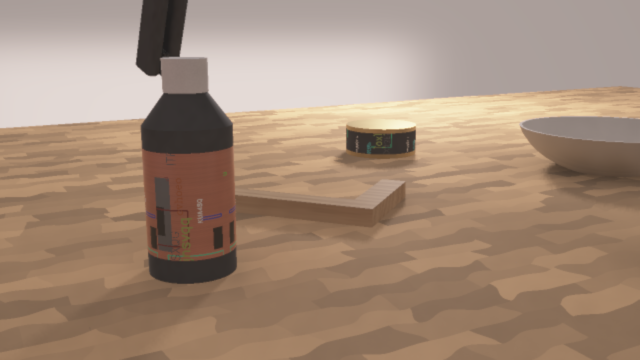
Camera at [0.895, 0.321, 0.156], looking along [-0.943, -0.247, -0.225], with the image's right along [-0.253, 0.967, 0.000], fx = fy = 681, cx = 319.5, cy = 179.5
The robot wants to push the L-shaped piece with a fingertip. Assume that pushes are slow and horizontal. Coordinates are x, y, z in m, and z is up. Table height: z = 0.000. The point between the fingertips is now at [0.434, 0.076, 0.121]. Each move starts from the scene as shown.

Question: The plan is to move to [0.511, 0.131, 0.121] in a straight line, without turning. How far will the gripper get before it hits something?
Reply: About 0.064 m

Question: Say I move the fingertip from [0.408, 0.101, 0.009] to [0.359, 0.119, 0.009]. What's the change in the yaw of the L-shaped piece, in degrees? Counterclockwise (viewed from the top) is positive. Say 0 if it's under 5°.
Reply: -19

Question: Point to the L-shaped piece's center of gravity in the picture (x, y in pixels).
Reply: [331, 203]
